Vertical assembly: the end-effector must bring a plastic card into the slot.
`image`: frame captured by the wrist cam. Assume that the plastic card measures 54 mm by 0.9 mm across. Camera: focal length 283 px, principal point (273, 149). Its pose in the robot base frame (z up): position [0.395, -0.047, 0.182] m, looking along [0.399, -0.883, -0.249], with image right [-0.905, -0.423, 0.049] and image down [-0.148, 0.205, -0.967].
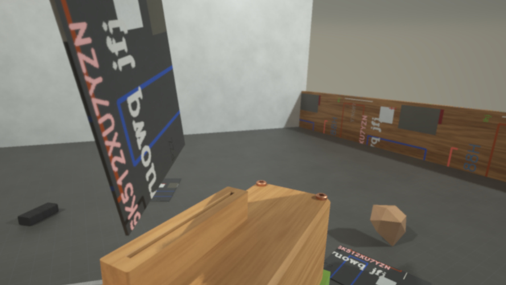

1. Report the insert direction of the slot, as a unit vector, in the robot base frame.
[0.00, 0.00, -1.00]
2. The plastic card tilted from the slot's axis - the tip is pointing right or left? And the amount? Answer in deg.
7° right
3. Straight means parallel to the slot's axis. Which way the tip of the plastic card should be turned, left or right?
It should be turned to the left.
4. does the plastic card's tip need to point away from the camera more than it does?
no
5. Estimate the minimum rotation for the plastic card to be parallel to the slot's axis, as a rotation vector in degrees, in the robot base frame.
[13, 3, 0]
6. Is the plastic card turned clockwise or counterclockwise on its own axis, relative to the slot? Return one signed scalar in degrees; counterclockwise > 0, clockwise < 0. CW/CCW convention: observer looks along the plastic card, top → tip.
25
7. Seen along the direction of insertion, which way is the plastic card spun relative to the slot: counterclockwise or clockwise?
It's spun counterclockwise.
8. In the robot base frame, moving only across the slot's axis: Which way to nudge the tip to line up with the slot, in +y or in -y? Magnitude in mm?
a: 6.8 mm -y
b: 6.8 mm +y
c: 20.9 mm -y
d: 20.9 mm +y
a
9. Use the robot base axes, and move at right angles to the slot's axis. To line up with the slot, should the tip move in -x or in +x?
-x
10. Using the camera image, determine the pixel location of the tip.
(162, 179)
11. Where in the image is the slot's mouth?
(192, 217)
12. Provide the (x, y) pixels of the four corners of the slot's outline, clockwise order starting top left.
(128, 254), (230, 192), (233, 193), (132, 256)
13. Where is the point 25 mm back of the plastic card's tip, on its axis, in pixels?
(148, 111)
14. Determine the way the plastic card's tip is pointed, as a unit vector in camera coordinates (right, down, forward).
[0.00, 0.89, 0.46]
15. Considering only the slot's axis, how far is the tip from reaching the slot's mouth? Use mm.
15.7 mm
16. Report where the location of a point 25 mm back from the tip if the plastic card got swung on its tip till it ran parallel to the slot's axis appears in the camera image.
(159, 107)
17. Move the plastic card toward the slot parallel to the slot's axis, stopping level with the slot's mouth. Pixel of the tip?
(164, 220)
